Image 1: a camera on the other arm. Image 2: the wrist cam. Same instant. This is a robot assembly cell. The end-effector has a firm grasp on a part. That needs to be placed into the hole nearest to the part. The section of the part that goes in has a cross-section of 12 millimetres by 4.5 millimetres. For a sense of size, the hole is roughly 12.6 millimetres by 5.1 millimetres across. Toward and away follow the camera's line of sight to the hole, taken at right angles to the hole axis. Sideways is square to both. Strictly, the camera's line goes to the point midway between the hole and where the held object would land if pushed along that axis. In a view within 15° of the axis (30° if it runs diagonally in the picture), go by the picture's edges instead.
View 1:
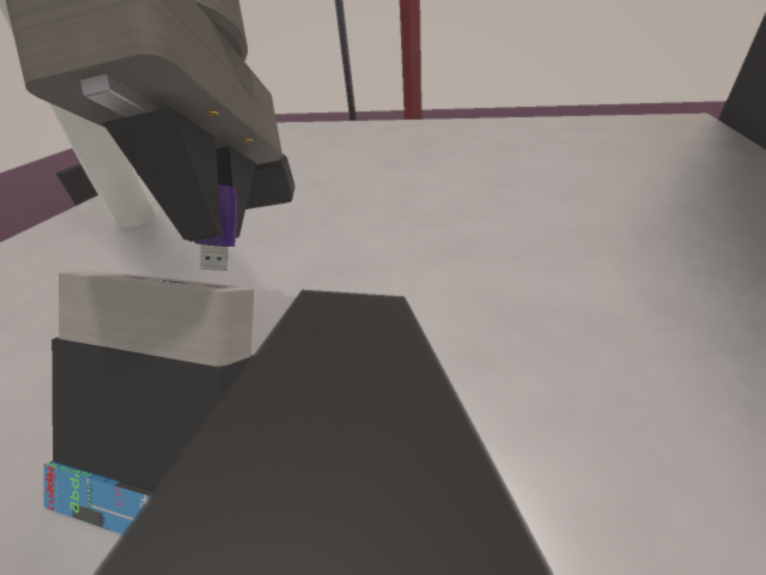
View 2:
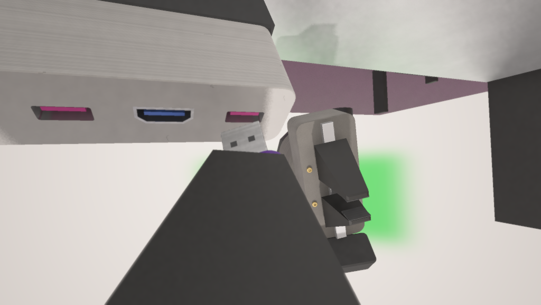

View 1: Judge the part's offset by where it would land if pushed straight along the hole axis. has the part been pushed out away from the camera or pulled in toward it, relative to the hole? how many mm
pushed out away from the camera, 4 mm
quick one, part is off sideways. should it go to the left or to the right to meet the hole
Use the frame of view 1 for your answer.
to the right
